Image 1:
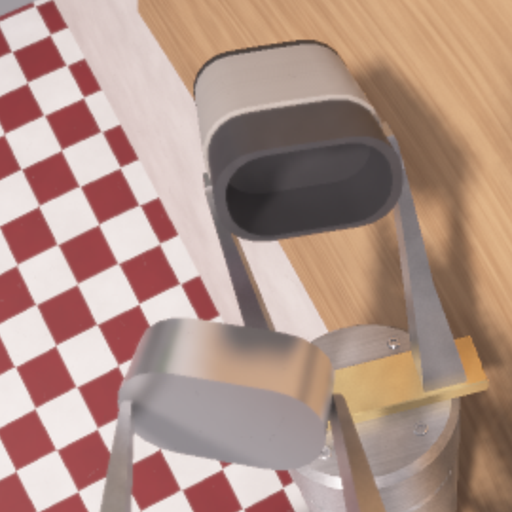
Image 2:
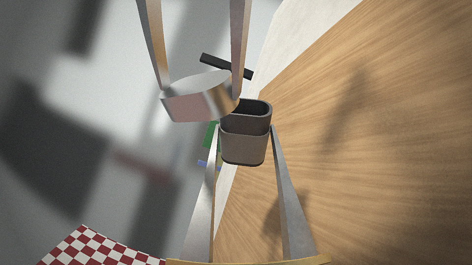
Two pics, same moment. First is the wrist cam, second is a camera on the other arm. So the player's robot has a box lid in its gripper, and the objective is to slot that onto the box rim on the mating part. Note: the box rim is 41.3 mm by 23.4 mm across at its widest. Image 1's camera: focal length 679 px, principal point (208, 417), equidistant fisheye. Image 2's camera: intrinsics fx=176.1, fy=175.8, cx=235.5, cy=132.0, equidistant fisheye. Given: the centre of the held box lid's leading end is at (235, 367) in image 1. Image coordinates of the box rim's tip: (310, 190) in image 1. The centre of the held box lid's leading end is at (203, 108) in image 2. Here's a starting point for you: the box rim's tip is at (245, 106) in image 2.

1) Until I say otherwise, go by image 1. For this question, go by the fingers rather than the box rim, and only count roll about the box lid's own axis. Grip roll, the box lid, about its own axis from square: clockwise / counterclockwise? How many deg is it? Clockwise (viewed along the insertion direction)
0 degrees
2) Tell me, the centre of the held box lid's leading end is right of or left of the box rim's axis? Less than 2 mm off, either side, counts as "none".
Left
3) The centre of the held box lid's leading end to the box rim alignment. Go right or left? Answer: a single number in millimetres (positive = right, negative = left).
+24.5
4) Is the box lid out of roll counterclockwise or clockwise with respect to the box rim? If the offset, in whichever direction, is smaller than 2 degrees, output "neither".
Clockwise
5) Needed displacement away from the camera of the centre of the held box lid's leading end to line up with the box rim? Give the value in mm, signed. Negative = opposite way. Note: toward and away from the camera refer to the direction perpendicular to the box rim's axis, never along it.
-30.2
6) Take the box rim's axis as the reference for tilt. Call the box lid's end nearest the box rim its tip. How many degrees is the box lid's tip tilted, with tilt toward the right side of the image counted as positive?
17°
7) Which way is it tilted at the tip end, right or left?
right
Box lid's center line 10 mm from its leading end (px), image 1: (226, 400)
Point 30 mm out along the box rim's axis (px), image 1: (340, 277)
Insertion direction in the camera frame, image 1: [-0.07, -0.77, 0.64]
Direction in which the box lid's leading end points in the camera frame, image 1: [0.23, -0.76, 0.61]
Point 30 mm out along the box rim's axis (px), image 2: (248, 70)
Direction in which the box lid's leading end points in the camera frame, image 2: [0.27, 0.75, 0.60]
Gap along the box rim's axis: 17.9 mm
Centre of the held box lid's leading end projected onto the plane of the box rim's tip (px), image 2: (205, 130)
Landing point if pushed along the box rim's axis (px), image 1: (228, 314)
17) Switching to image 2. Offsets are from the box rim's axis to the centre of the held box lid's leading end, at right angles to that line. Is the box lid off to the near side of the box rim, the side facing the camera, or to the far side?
near
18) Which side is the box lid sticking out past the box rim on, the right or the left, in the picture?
left
